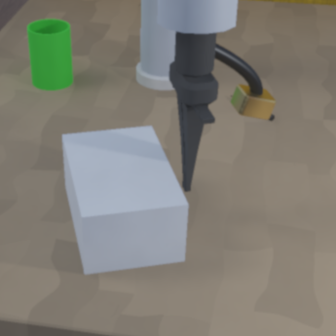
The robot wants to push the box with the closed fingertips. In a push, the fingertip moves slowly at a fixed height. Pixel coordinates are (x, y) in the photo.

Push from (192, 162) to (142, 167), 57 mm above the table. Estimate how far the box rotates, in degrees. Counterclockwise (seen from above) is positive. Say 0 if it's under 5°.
6
